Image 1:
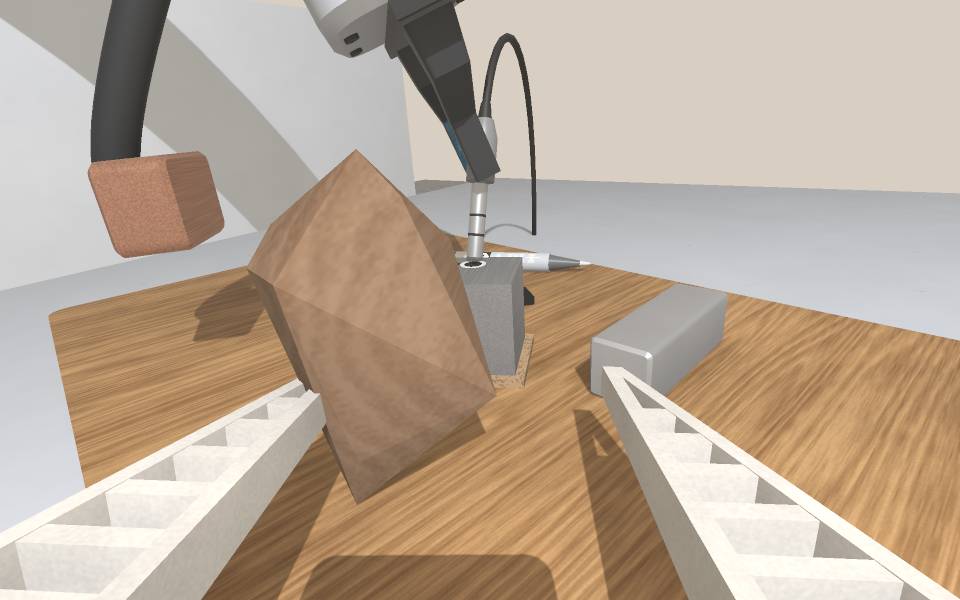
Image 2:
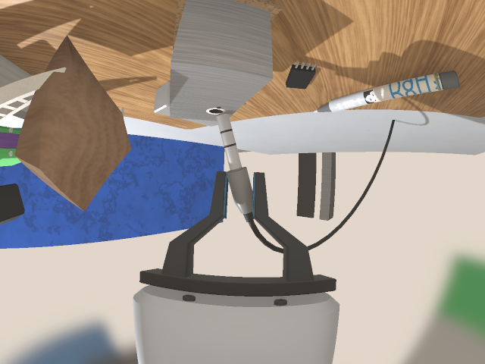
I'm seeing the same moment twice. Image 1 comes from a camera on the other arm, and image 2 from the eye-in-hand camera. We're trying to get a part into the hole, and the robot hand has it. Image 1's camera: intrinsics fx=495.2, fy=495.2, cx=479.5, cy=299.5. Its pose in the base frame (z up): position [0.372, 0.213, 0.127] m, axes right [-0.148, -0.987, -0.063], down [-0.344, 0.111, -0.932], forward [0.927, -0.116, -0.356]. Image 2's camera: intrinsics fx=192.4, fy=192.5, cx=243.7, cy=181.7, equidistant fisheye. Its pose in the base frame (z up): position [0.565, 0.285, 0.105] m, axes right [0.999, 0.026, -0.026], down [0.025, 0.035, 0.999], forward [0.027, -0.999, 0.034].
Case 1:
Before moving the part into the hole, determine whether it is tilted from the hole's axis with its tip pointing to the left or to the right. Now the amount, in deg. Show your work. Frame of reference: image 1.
Tip at (474, 259)
50 mm back along its center line: (484, 128)
If it were straight, that would be at (464, 123)
The difference has a component of 19.4 px to the right
At about 2.72 px/mm, that's 19.4 / 2.72 = 7.1 mm
Its rear end leans asin(7.1 / 50) = 8° that way, so its tip points to the left
Answer: left, 8 degrees

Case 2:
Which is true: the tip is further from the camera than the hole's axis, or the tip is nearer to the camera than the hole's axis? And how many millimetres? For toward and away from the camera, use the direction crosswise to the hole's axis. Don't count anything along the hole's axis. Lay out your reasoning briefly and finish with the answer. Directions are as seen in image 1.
Image 1: tip at (474, 259), hole at (473, 264)
Image 2: tip at (221, 113), hole at (216, 111)
Let g be the gap along the axis, d the offset away from image 1's camera, and s the offset to the right in image 1
s ≈ 0.7 mm
In image 1 it looks 1.7 mm out along the axis: 0.96 g + 0.29 d = 1.7
In image 2 it looks 3.0 mm across the axis (right is positive): 1.0 d + 0.02 s = 3.0
Solving: g = 0.9 mm, d = 3.0 mm
Answer: further, 3.0 mm

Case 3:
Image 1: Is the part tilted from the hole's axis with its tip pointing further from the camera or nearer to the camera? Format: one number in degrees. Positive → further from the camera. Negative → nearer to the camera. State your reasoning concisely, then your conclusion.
If it were straight, the part would be seen about 74° from end-on
It's seen about 91° from end-on
Its rear end leans 91 - 74 = 17° further from the camera, so its tip points nearer to the camera
Answer: -17
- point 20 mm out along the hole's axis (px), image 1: (469, 212)
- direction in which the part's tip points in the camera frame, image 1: [-0.07, 1.00, 0.06]
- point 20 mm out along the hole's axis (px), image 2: (214, 150)
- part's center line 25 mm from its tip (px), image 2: (233, 160)
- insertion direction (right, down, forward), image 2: [0.03, -1.00, -0.03]
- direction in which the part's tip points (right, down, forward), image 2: [-0.24, -0.95, -0.22]
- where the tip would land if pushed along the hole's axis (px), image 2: (221, 112)
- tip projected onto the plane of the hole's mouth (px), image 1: (474, 261)
